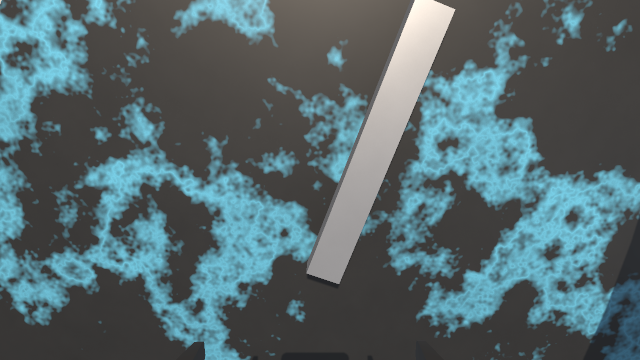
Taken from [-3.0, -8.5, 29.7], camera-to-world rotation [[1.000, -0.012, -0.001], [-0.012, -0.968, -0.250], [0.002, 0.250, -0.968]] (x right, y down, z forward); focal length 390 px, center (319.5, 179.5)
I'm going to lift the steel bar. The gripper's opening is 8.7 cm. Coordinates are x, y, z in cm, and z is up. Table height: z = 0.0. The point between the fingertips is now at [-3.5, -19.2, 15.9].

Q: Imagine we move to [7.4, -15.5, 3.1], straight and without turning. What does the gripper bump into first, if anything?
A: Nothing

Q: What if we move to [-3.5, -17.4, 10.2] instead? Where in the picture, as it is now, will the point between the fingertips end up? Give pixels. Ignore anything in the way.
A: [312, 250]
